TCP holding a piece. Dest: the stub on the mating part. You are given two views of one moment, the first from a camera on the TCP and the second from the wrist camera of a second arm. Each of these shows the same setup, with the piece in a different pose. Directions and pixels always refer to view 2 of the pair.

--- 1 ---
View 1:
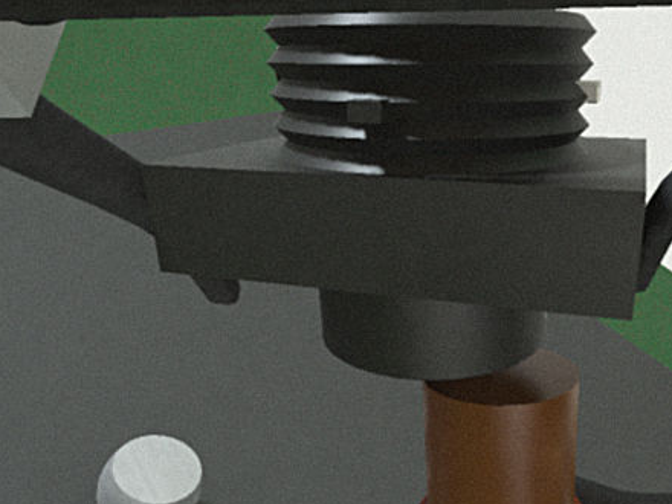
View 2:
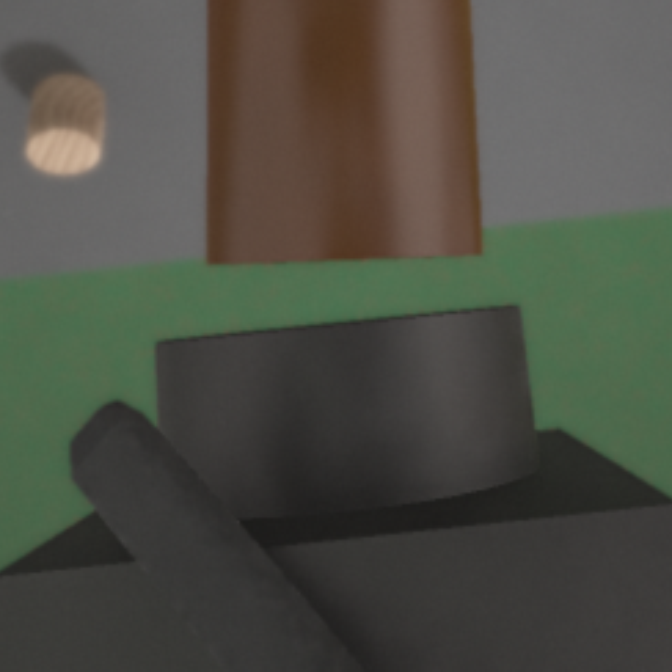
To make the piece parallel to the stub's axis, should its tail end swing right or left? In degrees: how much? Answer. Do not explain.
Left, 3.4°
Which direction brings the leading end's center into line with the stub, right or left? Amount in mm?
Right, 1 mm

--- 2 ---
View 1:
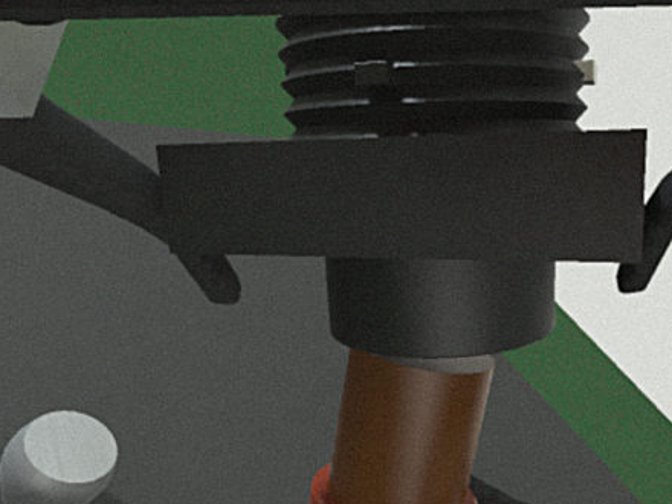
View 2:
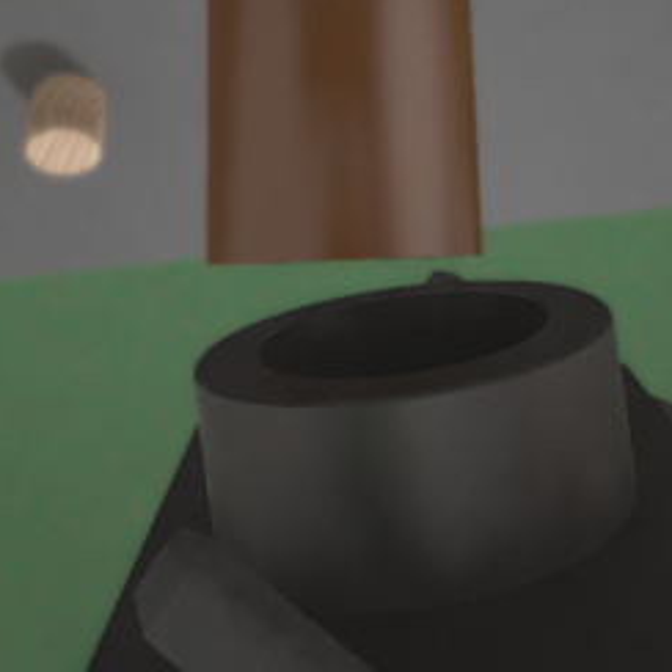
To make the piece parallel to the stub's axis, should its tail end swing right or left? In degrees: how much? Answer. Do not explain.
Left, 5.8°
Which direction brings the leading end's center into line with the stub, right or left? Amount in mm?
Left, 4 mm

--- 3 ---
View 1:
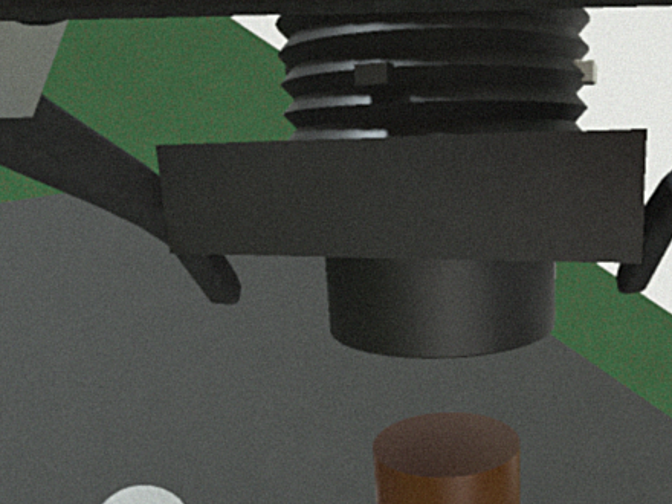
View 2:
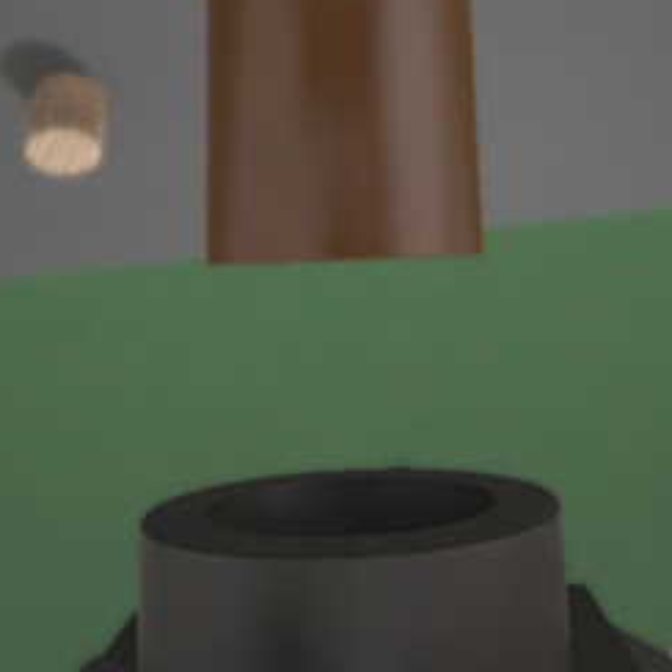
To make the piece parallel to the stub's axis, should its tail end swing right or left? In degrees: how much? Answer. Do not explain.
0.0°
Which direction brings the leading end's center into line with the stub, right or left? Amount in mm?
0 mm
